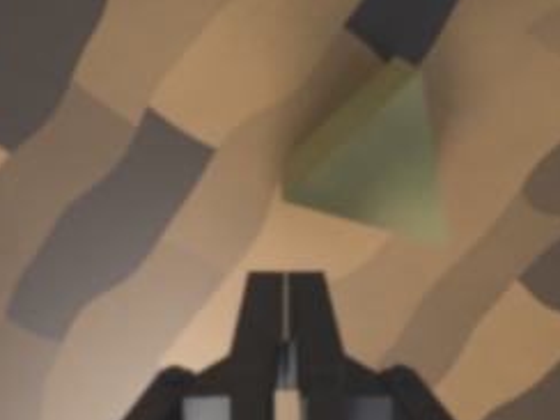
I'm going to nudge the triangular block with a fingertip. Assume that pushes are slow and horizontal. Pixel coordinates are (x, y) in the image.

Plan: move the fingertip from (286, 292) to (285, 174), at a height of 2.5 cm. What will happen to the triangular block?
It slides, and turns clockwise by about 30° (seen from above).
